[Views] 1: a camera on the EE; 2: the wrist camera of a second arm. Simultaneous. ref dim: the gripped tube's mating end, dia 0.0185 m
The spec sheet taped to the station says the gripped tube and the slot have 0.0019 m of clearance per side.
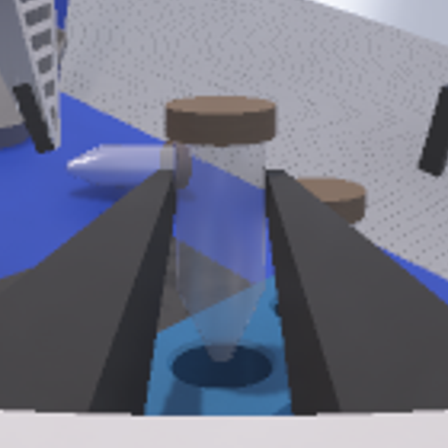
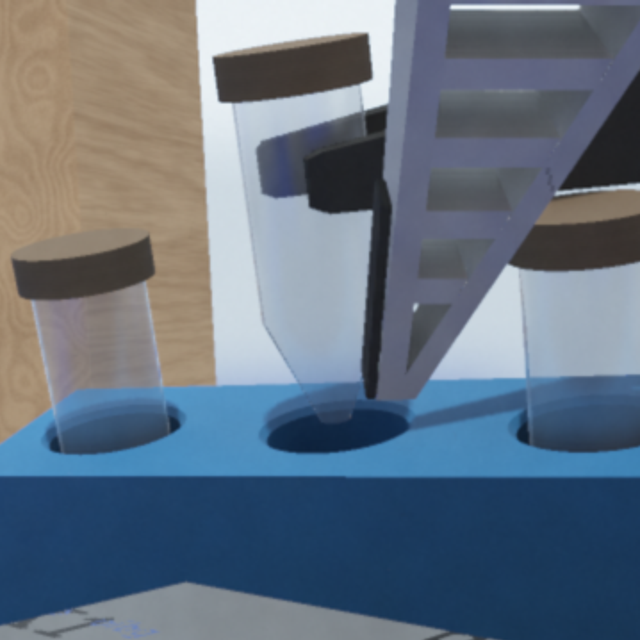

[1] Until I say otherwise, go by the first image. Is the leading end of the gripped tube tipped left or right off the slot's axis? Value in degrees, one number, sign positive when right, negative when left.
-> -0.2
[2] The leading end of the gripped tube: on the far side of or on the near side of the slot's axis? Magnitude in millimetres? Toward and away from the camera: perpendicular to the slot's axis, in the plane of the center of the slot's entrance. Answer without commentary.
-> 0 mm
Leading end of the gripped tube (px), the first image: [220, 356]
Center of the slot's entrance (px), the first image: [221, 361]
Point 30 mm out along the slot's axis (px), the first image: [221, 232]
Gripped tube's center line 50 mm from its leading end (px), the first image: [220, 131]
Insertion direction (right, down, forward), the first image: [0.00, 0.96, 0.27]
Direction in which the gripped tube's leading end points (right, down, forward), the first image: [0.00, 0.96, 0.27]
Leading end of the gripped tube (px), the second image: [335, 418]
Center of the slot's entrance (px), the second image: [336, 425]
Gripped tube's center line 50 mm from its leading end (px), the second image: [294, 84]
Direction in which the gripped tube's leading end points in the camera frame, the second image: [0.15, 0.93, 0.35]
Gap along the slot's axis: 1 mm
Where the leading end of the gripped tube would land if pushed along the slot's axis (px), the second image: [336, 425]
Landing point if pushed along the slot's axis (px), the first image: [220, 361]
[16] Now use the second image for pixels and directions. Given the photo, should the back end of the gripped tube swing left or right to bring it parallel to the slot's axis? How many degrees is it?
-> Right, 0.2°
